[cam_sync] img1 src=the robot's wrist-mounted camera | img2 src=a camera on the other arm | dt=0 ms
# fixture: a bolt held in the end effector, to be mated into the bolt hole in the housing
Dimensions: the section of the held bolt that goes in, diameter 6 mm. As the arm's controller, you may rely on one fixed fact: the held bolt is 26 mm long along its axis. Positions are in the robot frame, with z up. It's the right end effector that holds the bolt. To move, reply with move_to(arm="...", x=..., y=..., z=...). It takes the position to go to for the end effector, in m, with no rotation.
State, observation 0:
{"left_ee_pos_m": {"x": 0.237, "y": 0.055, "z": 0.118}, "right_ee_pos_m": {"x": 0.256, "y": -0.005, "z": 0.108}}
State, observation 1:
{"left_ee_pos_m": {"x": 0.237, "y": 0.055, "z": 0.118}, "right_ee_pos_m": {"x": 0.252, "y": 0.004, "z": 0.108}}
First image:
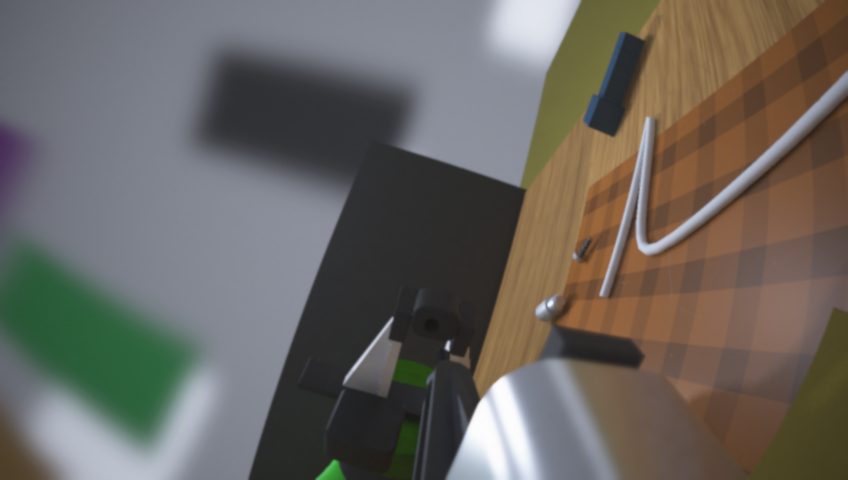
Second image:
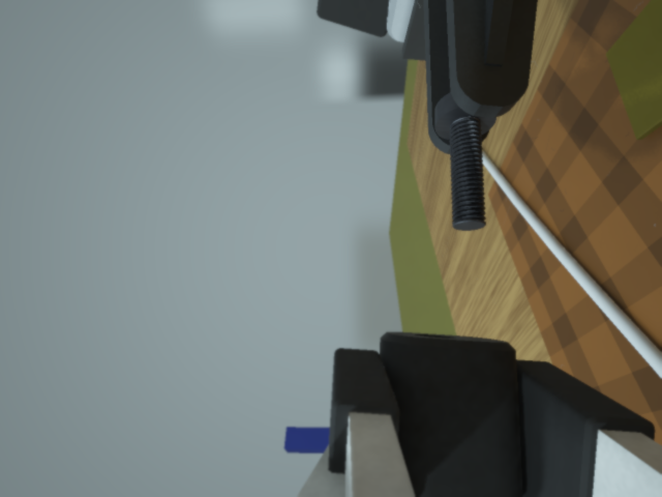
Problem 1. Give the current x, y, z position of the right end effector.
{"x": 0.252, "y": 0.004, "z": 0.108}
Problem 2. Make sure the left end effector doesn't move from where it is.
move_to(arm="left", x=0.237, y=0.055, z=0.118)
